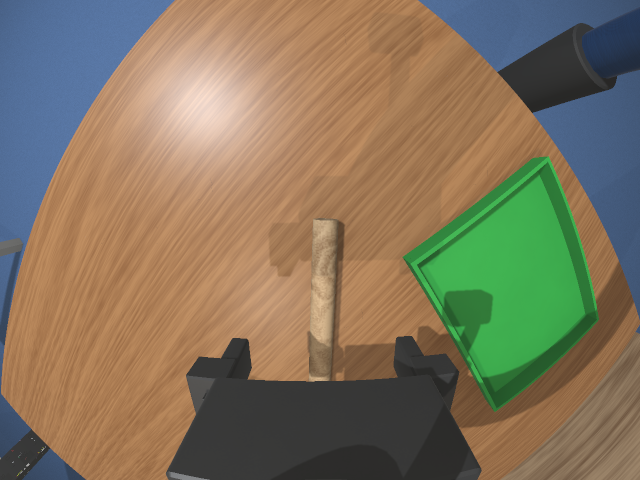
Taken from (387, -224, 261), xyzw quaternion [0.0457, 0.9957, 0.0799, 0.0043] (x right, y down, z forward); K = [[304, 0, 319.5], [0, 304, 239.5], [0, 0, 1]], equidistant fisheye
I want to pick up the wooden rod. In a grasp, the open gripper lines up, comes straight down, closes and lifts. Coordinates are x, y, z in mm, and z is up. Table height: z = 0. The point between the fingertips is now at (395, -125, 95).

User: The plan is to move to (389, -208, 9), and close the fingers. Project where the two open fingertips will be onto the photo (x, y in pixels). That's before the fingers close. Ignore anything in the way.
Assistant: (266, 211) and (374, 210)

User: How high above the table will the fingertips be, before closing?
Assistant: 9 mm

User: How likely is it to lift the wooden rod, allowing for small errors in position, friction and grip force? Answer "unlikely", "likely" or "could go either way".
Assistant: likely
